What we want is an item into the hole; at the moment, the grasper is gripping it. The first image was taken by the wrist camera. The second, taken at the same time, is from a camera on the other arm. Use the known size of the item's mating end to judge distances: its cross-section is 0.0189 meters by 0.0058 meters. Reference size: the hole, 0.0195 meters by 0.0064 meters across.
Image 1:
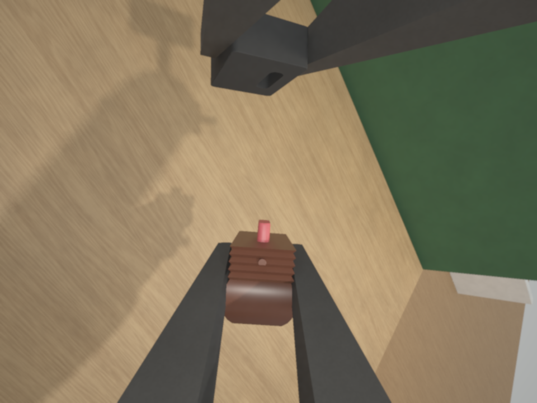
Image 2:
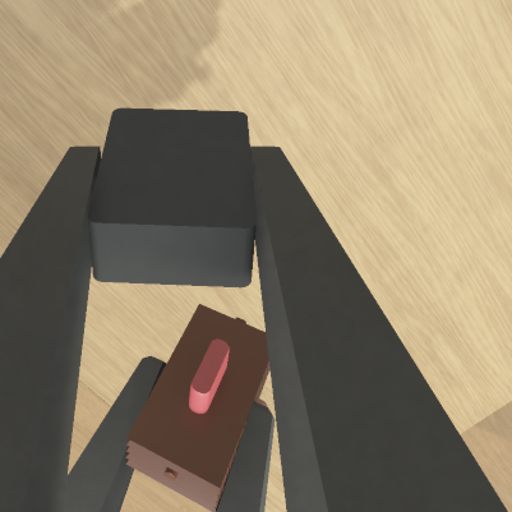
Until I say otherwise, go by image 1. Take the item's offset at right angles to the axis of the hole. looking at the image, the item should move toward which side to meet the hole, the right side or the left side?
the right side

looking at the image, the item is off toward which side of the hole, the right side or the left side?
the left side

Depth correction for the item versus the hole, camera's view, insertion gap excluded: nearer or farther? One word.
nearer

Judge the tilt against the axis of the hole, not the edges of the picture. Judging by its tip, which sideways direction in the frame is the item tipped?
Right

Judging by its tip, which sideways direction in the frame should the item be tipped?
Left
